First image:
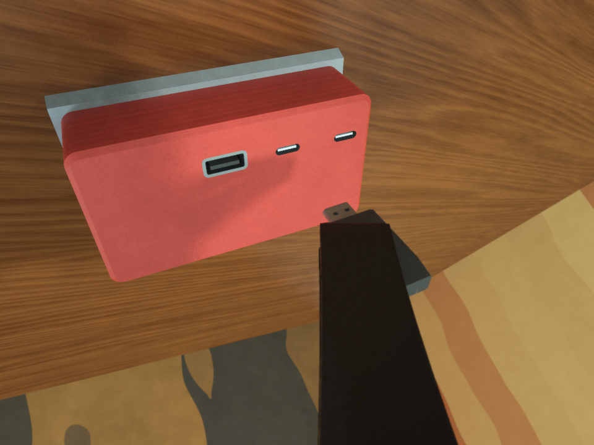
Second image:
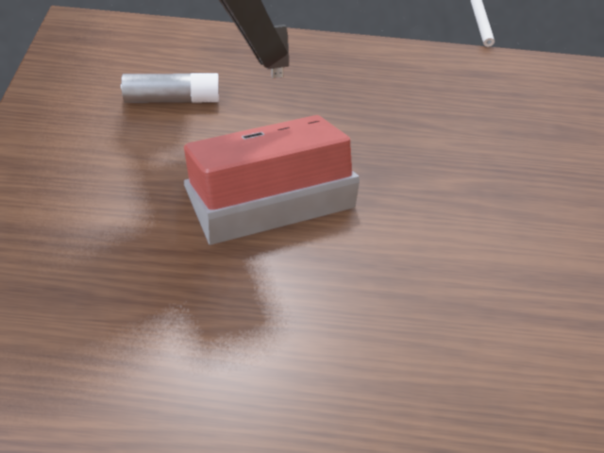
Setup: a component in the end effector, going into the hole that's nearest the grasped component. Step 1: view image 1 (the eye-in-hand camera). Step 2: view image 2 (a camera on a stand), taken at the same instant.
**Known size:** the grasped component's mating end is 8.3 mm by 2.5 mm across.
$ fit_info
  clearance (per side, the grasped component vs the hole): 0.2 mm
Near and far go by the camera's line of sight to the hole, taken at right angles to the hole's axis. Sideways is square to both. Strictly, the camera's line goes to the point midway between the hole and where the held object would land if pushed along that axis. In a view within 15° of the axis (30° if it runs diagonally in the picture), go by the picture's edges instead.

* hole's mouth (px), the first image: [287, 149]
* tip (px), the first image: [334, 208]
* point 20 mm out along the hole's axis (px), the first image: [312, 182]
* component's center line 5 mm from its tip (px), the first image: [344, 218]
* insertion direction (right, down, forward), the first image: [-0.39, -0.61, 0.68]
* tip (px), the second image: [277, 77]
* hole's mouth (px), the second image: [283, 128]
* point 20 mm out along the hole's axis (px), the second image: [280, 99]
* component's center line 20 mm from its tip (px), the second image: [276, 47]
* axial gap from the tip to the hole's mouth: 34.7 mm
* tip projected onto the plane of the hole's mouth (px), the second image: [283, 128]
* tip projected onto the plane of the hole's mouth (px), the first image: [287, 146]
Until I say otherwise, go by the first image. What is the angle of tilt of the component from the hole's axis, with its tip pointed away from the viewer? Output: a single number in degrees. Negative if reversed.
-2
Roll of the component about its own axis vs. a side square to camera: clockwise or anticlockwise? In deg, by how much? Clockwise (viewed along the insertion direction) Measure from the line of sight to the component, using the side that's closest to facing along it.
32° clockwise
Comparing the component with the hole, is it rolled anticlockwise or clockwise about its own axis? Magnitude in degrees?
0°
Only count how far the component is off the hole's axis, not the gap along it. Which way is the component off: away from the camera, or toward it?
toward
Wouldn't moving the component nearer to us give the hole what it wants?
No
